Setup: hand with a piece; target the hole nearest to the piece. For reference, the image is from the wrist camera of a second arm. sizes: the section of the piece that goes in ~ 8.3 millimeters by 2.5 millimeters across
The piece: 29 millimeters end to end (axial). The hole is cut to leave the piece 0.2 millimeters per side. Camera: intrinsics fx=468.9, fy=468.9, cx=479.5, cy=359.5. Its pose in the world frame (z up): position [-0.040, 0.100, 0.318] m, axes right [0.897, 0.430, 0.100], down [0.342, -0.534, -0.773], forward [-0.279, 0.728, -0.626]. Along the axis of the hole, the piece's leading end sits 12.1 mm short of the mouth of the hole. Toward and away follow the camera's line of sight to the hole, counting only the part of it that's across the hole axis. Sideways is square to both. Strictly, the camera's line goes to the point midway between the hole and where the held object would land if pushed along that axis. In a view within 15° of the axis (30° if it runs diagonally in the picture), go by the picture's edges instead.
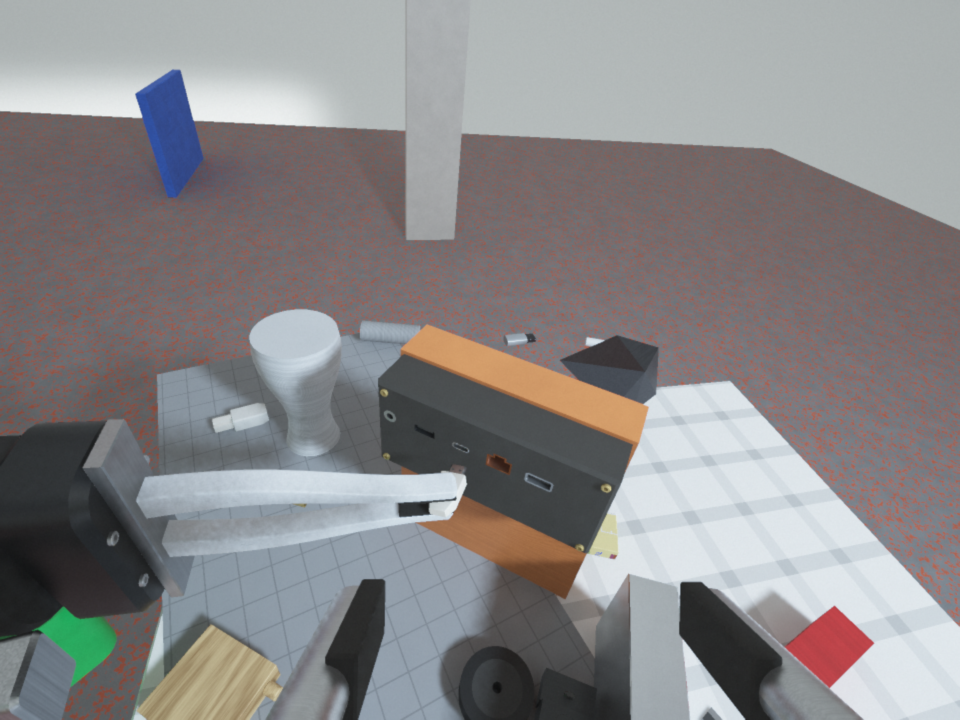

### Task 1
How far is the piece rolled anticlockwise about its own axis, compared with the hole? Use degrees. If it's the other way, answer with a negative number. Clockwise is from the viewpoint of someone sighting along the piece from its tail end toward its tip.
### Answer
11
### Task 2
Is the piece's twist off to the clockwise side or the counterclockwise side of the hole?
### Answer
counterclockwise
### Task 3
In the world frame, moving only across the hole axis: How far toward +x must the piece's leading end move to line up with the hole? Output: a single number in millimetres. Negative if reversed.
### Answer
-5.4
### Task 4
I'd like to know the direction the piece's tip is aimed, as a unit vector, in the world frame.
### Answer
[-0.13, 0.99, -0.02]
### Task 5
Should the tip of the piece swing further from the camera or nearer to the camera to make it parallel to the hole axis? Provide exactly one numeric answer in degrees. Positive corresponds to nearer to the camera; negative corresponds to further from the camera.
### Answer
3
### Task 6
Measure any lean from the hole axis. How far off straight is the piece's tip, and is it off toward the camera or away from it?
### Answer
3°, away from the camera
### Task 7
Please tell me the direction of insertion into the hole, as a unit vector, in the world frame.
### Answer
[0.00, 1.00, 0.00]
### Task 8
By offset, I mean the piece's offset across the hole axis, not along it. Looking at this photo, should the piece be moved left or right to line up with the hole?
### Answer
It should be moved left.
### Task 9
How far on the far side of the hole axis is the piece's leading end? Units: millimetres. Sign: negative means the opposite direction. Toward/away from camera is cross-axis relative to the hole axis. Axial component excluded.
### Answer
-2.6
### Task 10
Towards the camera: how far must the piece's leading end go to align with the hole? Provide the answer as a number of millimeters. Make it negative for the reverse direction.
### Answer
-2.6
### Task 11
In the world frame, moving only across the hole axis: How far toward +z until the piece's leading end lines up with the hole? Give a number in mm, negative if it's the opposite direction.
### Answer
-1.1
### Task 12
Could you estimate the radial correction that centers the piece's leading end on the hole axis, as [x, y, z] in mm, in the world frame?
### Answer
[-5.4, 0.0, -1.1]
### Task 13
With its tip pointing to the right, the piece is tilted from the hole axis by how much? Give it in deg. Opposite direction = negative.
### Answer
-7
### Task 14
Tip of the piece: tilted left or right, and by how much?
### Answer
Left by 7°
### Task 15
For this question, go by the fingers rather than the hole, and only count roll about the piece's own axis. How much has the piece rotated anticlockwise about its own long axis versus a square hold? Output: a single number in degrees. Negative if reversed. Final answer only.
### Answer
14
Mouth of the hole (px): (460, 447)
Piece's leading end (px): (459, 466)
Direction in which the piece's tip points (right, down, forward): [0.31, -0.56, 0.77]
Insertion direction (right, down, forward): [0.43, -0.53, 0.73]
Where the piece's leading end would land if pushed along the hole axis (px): (469, 450)
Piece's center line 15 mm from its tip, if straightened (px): (444, 488)
